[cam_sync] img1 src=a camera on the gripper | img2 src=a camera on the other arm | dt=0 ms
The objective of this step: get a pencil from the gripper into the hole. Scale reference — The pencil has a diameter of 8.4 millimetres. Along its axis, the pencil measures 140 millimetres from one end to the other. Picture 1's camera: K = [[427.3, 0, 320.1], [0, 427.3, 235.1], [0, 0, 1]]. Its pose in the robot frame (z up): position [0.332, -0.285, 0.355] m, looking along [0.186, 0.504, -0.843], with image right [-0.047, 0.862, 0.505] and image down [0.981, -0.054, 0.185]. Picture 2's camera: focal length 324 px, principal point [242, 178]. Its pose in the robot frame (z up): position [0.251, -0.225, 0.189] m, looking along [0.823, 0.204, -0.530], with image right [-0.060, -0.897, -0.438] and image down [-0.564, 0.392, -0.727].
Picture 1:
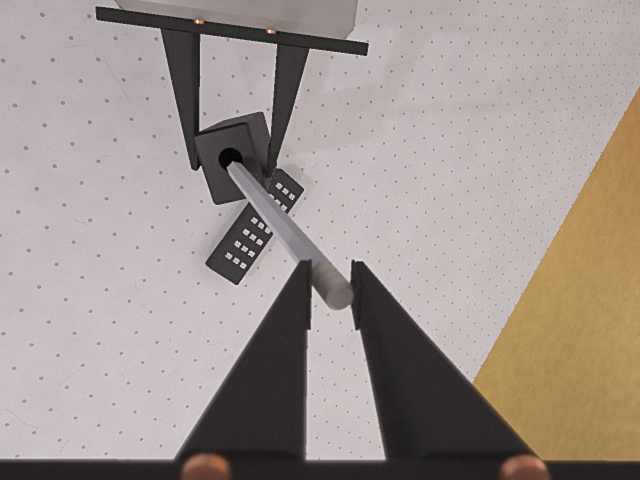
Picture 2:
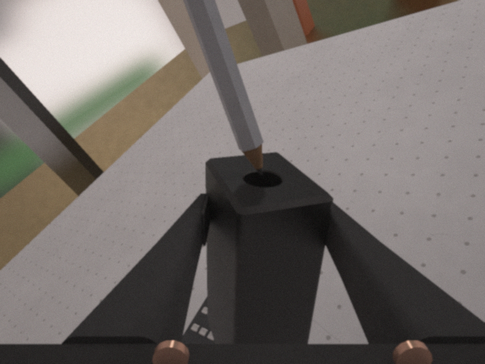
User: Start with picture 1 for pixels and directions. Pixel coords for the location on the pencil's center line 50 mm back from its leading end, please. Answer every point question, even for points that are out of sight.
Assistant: [254, 192]
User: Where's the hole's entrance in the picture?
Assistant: [230, 159]
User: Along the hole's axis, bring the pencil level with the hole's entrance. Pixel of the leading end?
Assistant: [231, 164]
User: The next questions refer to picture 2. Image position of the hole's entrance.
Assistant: [262, 178]
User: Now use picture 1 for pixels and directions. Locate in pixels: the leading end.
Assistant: [230, 164]
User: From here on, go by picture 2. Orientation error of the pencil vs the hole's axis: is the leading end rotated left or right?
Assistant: right
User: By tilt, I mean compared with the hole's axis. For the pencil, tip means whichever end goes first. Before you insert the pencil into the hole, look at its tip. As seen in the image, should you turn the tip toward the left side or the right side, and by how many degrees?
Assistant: The left side, 21.7 degrees
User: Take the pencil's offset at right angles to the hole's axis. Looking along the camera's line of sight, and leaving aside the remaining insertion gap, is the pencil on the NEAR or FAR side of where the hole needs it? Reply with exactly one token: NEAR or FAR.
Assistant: FAR
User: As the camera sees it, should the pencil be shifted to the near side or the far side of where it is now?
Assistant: the near side
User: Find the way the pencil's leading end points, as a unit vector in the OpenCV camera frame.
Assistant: [0.33, 0.87, 0.37]
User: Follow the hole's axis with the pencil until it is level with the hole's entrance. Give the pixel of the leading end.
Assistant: [261, 175]
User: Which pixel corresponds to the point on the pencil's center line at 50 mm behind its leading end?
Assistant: [204, 14]
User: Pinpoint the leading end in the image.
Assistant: [261, 174]
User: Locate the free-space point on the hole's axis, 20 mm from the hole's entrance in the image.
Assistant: [266, 117]
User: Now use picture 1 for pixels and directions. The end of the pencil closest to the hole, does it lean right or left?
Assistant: It leans left.
